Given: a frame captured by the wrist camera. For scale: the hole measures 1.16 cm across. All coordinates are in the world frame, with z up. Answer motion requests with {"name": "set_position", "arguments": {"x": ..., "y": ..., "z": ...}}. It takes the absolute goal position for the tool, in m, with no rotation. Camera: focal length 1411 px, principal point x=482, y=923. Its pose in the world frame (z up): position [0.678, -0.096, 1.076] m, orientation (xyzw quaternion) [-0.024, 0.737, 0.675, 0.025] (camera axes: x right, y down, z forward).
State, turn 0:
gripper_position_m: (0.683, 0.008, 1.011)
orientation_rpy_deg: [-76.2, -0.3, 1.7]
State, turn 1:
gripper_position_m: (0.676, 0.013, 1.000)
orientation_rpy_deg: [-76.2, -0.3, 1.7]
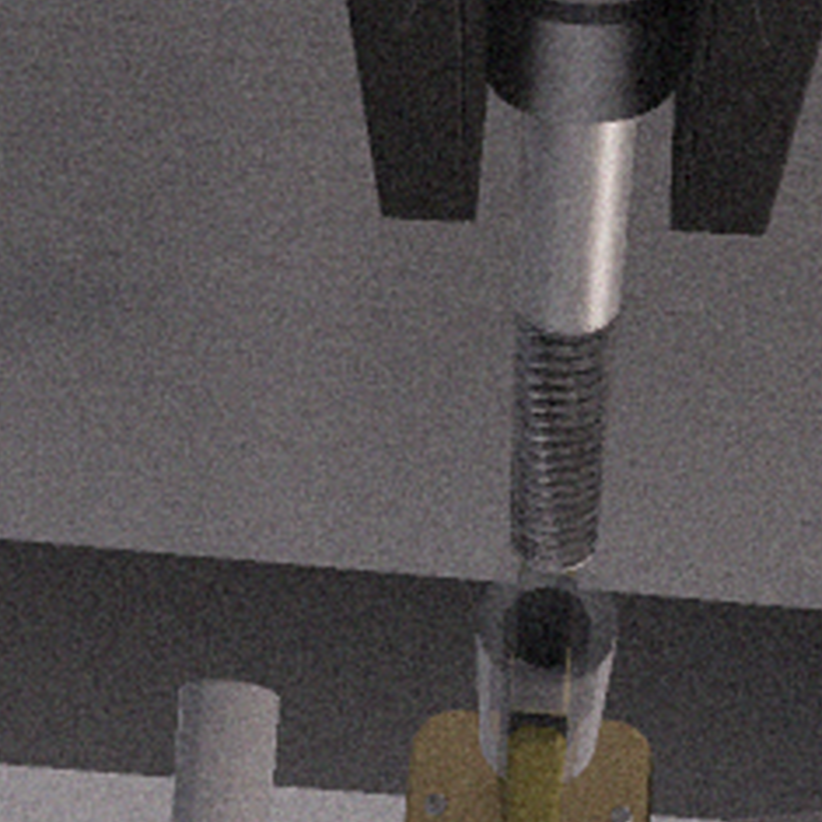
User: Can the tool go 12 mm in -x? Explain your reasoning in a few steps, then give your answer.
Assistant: Now at (0.676, 0.013, 1.000)
Move by (-0.012, 0.000, 0.000)
x: 0.676 - 0.012 = 0.664
y: 0.013 + 0.000 = 0.013
z: 1.000 + 0.000 = 1.000
=> {"name": "set_position", "arguments": {"x": 0.664, "y": 0.013, "z": 1.000}}

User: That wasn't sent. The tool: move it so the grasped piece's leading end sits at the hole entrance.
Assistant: {"name": "set_position", "arguments": {"x": 0.675, "y": 0.039, "z": 1.001}}
